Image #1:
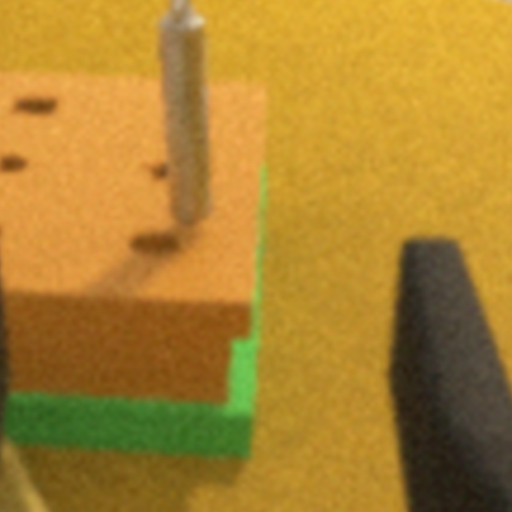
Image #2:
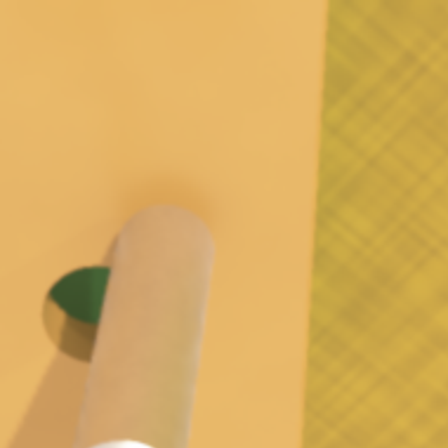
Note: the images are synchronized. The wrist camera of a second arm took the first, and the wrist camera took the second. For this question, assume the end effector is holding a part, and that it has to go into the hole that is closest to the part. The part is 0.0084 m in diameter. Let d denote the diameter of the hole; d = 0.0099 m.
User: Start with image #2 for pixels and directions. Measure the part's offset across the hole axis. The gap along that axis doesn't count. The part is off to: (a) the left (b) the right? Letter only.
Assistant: b

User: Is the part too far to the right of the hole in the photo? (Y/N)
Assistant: Y

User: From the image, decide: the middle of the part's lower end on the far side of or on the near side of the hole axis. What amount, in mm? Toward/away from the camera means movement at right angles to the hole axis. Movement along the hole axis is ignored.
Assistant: 8.2 mm to the near side

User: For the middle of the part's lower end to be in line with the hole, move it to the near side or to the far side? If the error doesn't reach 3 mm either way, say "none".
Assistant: Far side

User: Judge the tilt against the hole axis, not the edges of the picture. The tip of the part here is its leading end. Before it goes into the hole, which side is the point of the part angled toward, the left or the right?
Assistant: It's angled toward the right.

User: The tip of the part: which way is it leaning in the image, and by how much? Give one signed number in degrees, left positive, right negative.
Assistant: -4.3°

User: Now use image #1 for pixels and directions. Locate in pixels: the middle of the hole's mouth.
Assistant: (154,243)

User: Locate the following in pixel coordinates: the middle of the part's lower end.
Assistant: (191,217)

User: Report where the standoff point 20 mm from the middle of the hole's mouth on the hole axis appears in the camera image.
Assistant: (156,143)

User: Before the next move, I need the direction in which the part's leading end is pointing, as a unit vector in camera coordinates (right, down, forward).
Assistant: [0.04, 0.87, 0.49]

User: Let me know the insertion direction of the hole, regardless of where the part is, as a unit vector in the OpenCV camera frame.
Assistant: [-0.03, 0.87, 0.50]

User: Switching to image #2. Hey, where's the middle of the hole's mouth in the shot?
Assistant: (96,315)

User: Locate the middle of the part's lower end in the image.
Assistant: (166,245)

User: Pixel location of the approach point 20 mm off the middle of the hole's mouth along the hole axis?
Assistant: (88,435)

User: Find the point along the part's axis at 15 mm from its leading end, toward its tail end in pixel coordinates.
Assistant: (151,331)

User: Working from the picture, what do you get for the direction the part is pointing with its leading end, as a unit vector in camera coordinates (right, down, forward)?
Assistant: [0.12, -0.64, 0.76]

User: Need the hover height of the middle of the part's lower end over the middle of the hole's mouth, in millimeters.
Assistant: 2.1

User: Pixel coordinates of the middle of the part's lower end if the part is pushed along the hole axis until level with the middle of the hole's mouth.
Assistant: (166,233)

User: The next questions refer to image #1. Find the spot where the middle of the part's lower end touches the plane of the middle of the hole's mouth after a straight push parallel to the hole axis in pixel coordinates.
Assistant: (190,227)
